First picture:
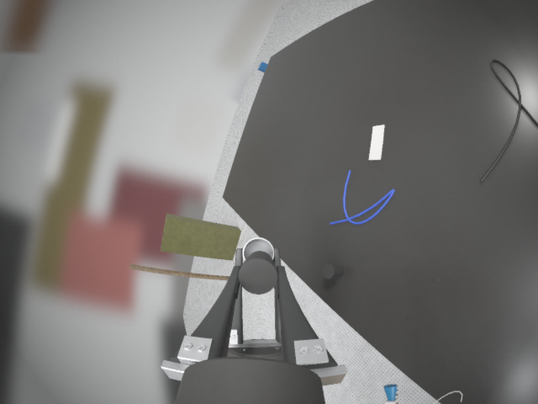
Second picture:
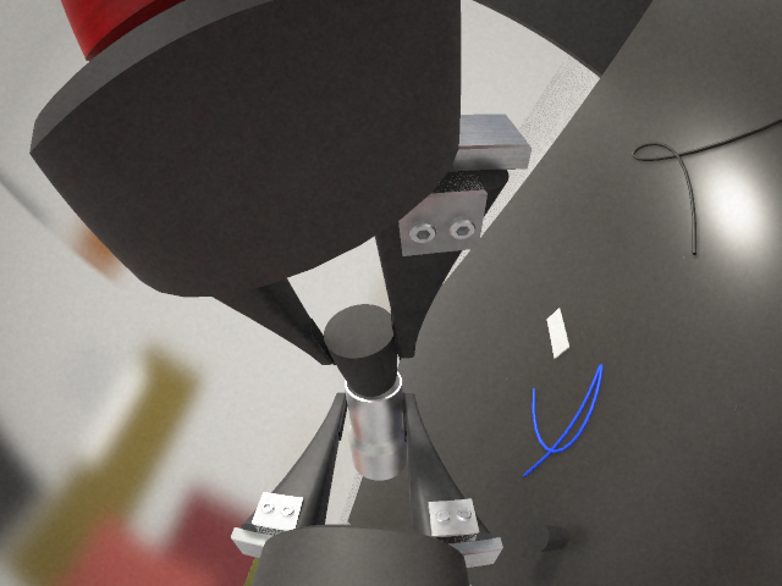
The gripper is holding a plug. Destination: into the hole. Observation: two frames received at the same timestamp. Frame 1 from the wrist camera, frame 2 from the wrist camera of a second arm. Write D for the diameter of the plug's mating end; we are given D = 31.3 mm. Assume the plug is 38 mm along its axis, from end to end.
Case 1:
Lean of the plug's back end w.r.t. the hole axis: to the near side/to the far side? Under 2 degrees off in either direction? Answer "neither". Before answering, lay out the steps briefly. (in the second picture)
If it were straight, the plug would be seen about 50° from end-on
It's seen about 35° from end-on
Its back end leans 50 - 35 = 15° to the near side, so its leading end points to the far side
=> near side
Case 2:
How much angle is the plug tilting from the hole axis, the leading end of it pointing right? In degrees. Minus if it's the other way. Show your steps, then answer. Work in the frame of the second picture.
Leading end at [372, 375]
30 mm back along its center line: [362, 340]
If it were straight, that would be at [368, 328]
The difference has a component of 7.3 px left
At about 2.08 px/mm, that's 7.3 / 2.08 = 3.5 mm
Its back end leans asin(3.5 / 30) = 7° that way, so its leading end points right
=> 7
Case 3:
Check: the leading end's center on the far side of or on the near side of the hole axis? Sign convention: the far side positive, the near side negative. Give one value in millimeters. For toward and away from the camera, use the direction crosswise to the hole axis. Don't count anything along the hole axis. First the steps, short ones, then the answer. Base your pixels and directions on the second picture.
Leading end at [372, 375], hole at [373, 381]
Gap along the axis ≈ 13.4 mm
Pushed straight in, it lands at [373, 393]
Its miss has a component of 12.1 px to the near side
Scale that way ≈ 1.13 px/mm
Offset = 12.1 / 1.13 = 10.7 mm
=> -10.7
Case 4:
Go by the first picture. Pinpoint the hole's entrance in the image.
[258, 253]
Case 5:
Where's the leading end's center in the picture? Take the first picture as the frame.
[259, 263]
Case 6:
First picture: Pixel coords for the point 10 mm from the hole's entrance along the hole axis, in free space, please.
[258, 253]
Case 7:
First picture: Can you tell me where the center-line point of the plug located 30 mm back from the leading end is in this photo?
[258, 273]
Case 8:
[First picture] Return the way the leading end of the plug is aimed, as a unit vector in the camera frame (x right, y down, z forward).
[0.00, -0.02, 1.00]
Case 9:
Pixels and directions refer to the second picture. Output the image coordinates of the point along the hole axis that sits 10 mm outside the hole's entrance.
[372, 368]
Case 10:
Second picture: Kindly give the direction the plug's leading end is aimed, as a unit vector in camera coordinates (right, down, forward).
[0.12, 0.75, 0.65]
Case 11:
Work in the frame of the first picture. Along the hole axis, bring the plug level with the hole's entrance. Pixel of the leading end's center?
[259, 263]
